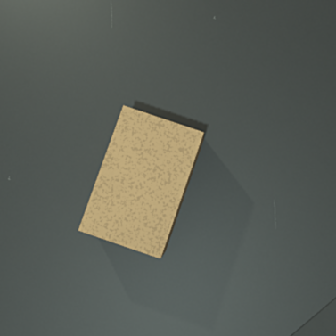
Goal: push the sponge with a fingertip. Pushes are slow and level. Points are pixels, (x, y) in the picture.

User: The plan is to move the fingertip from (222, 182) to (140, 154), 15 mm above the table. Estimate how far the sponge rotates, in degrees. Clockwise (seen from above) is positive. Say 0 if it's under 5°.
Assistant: -34
